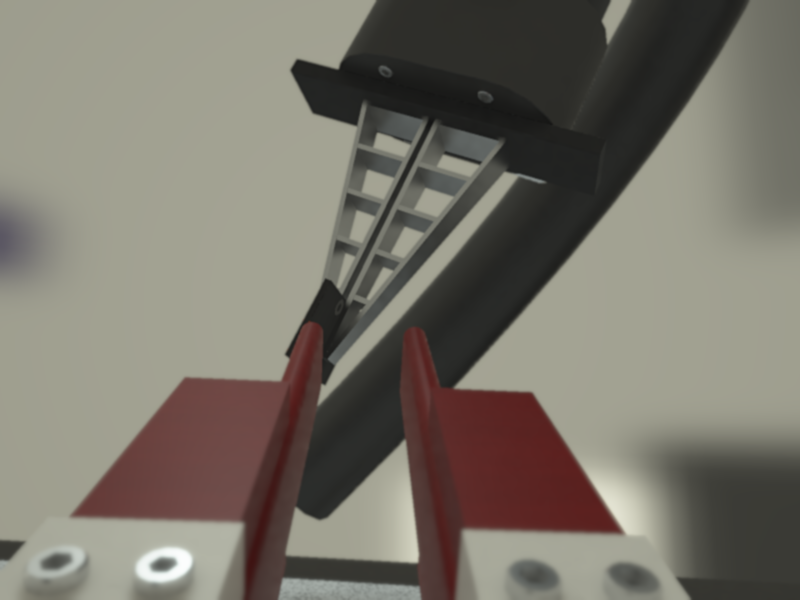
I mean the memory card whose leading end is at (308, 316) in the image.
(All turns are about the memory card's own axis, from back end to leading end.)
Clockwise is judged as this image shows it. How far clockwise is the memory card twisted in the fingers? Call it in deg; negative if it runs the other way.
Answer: 0
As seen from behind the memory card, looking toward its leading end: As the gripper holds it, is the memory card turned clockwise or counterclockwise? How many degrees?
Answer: 0°
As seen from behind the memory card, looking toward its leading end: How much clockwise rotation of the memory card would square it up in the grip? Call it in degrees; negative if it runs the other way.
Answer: 0
